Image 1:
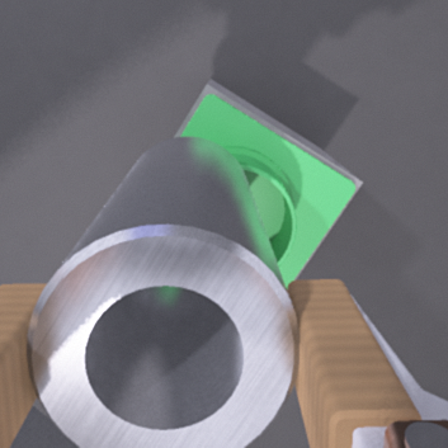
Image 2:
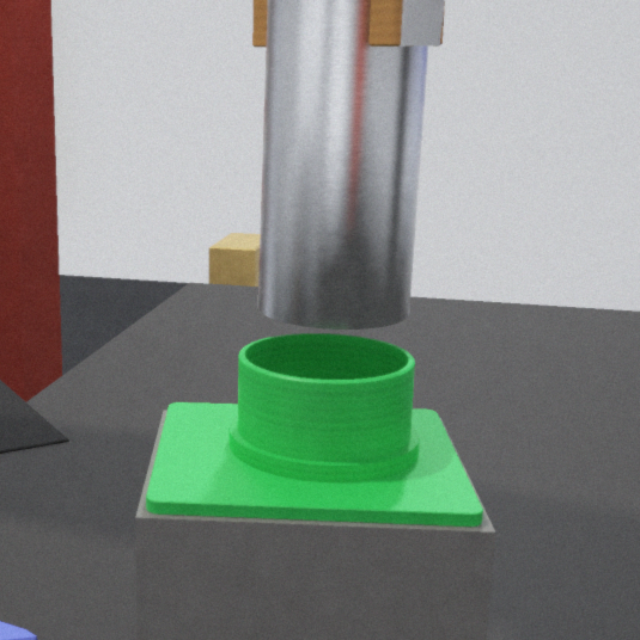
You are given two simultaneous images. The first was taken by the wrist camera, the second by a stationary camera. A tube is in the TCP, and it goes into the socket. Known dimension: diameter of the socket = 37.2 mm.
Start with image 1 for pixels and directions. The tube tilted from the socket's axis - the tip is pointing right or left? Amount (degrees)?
Left, 1°

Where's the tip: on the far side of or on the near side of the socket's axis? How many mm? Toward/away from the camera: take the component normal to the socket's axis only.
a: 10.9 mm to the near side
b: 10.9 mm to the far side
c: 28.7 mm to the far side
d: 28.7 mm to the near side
a

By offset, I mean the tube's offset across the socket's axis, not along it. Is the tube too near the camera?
Yes

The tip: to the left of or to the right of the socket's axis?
Left

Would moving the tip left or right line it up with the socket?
Right
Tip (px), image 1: [187, 197]
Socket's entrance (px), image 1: [233, 226]
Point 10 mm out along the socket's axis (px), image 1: [234, 238]
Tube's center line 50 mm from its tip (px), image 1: [177, 272]
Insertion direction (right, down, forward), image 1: [-0.02, -0.16, 0.99]
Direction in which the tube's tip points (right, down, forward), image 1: [-0.04, -0.16, 0.99]
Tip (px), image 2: [332, 308]
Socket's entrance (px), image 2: [325, 355]
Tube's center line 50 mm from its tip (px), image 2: [343, 101]
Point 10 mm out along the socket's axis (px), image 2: [327, 313]
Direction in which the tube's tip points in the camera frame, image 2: [0.01, 0.96, 0.28]
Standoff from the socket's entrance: 6.7 mm
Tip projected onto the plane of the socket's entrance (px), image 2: [331, 335]
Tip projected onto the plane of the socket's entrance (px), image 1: [189, 191]

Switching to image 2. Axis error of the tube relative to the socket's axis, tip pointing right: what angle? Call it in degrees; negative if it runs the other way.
-1

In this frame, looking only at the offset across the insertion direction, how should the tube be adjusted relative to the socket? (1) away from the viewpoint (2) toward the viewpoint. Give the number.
2
